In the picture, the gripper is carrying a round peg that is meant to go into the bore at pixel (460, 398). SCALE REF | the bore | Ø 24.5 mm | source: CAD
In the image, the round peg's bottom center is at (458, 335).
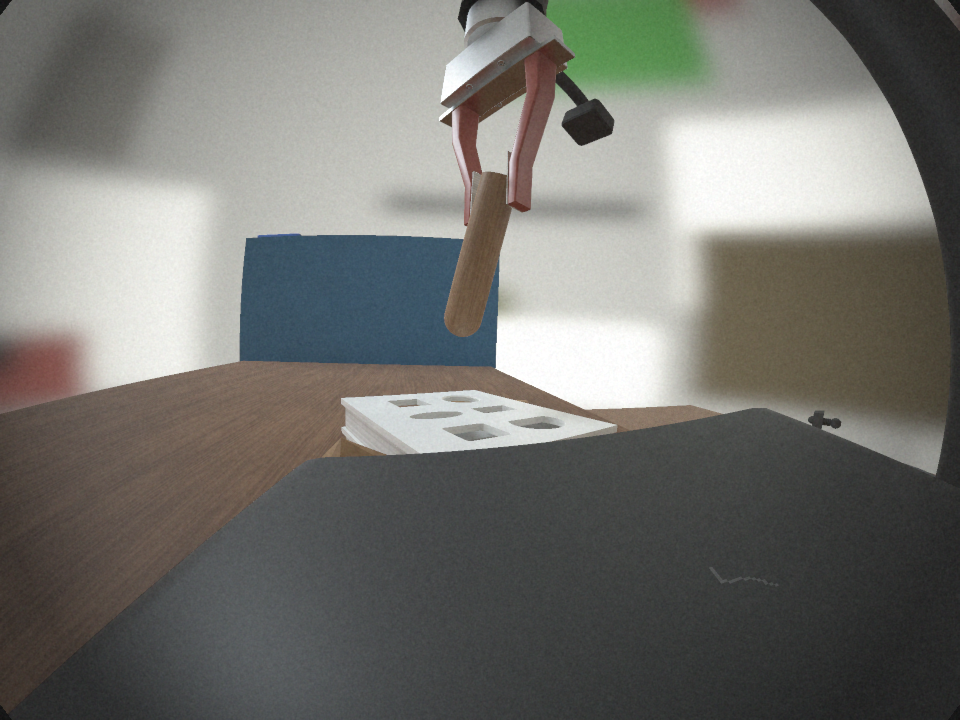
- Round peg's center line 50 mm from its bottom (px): (479, 256)
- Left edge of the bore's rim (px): (442, 398)
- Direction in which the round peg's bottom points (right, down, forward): [-0.25, 0.94, 0.24]
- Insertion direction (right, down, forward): [-0.04, 1.00, 0.07]
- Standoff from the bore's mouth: 41.9 mm
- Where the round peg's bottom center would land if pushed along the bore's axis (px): (456, 402)

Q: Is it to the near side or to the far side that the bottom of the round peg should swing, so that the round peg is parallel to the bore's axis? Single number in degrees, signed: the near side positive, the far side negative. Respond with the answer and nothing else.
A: 10.7

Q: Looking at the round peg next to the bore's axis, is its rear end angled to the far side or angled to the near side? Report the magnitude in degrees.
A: Near side, 10.7°

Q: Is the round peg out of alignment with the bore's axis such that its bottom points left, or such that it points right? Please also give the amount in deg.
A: Left, 12.1°

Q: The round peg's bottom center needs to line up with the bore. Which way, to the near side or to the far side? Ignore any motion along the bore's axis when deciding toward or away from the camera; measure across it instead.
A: Far side
